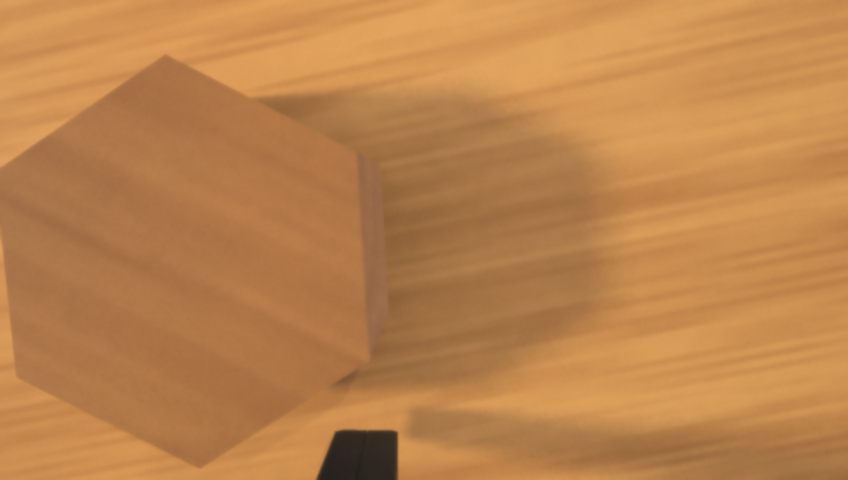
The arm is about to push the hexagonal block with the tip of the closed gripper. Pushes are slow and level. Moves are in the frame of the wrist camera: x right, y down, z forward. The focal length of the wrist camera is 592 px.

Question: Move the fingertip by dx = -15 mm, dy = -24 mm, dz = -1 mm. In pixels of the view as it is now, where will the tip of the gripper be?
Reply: (292, 323)

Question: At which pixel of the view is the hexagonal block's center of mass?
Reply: (227, 254)

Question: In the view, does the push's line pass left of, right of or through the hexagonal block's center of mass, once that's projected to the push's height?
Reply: Through it

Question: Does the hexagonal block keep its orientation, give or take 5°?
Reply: Yes
